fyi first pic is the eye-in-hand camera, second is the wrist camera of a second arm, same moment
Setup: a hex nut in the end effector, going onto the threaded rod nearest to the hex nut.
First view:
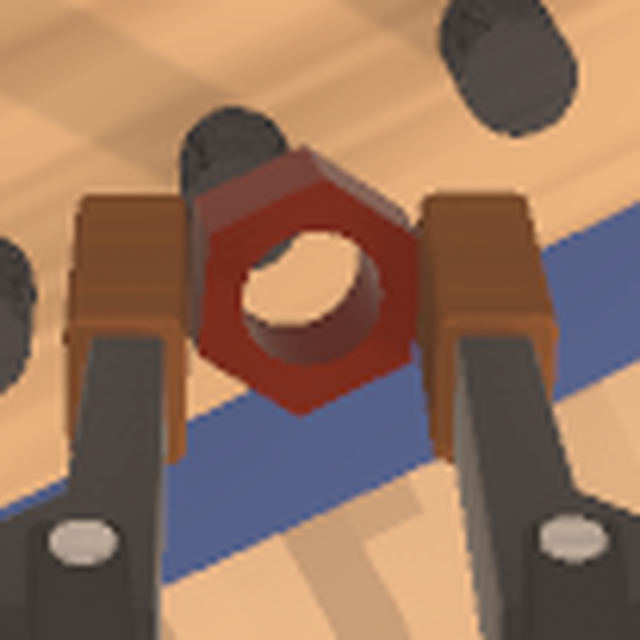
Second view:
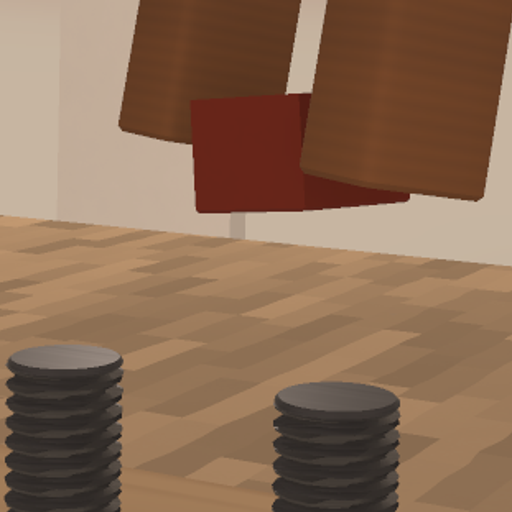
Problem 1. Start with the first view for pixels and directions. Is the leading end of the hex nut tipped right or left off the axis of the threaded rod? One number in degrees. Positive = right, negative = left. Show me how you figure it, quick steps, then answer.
Leading end at (291, 261)
10 mm back along its center line: (311, 299)
If it were straight, that would be at (299, 300)
The difference has a component of 12.5 px right
At about 11.48 px/mm, that's 12.5 / 11.48 = 1.1 mm
Its rear end leans asin(1.1 / 10) = 6° that way, so its leading end points left
So: -6
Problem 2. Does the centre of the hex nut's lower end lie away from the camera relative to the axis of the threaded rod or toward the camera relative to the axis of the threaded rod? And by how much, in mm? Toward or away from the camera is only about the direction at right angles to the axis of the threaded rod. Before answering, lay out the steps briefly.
The first view: leading end at (291, 261), threaded rod at (242, 217)
The second view: leading end at (301, 204), threaded rod at (337, 396)
Let g be the gap along the axis, d the offset away from the first view's camera, and s the offset to the right in the first view
s ≈ 3.9 mm
In the first view it looks 4.5 mm out along the axis: 0.33 g + 0.94 d - 0.02 s = 4.5
In the second view it looks 17.2 mm out along the axis: 0.97 g + 0.18 d + 0.16 s = 17.2
Solving: g = 17.3 mm, d = -1.2 mm
So: toward, 1.2 mm
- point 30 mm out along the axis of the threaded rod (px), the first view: (259, 332)
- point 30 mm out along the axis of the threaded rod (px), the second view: (343, 70)
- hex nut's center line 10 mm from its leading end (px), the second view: (295, 97)
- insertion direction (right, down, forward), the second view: [-0.02, 1.00, 0.01]
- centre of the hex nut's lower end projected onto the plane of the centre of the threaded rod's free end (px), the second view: (297, 390)
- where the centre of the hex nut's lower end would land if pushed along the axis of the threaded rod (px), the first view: (280, 199)
